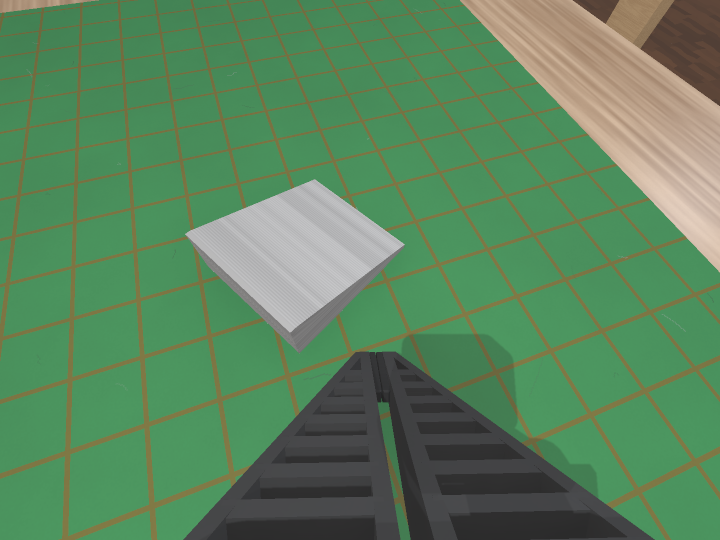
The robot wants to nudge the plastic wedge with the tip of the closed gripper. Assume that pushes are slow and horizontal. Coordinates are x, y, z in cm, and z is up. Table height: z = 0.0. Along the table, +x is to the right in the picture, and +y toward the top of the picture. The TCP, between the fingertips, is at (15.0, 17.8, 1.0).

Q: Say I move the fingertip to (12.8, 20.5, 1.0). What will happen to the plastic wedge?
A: It slides along with almost no turn.

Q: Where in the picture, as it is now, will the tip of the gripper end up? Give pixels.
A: (319, 290)
